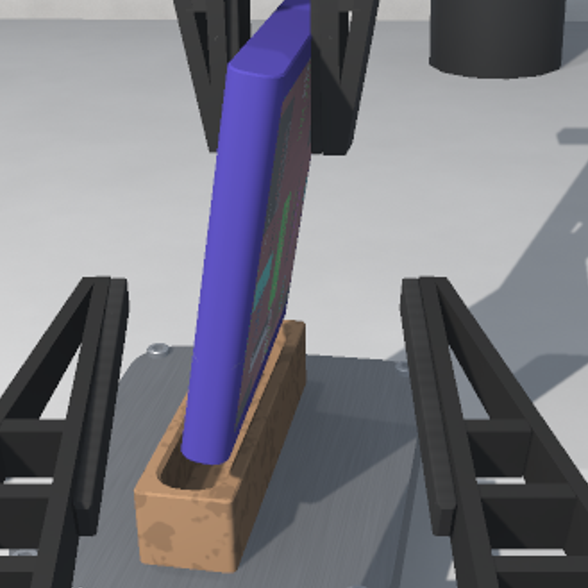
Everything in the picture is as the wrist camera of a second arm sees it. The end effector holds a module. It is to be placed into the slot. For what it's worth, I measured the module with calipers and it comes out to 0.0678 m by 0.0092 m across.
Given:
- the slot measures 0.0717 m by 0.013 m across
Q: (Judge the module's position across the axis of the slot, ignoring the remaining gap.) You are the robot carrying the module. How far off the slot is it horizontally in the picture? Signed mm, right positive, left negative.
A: +2.1 mm
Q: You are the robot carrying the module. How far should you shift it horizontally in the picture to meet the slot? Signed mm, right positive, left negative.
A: -2.1 mm
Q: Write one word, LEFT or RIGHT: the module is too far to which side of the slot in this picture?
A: RIGHT
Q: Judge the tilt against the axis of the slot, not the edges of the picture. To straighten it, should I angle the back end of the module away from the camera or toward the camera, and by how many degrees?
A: Away from the camera, 3 degrees
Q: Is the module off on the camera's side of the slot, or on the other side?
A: the camera's side
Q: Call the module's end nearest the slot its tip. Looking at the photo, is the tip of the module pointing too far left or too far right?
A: It's pointing too far left.
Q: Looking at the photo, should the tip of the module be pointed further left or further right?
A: It should be pointed further right.
